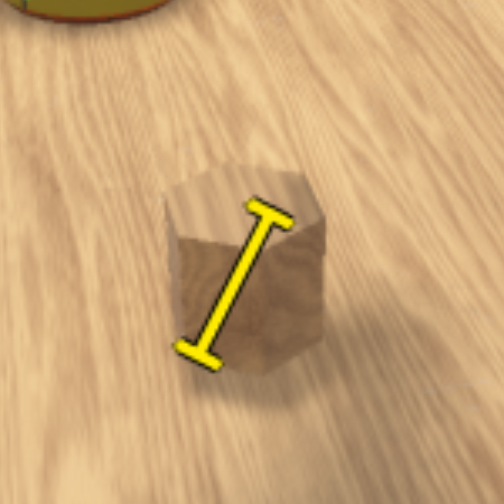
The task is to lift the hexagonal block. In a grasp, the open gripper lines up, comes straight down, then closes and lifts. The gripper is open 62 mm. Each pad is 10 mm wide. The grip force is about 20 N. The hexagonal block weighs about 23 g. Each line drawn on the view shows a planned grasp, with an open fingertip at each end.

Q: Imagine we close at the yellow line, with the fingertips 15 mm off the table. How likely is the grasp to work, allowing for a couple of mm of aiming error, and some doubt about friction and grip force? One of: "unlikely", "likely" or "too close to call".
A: likely
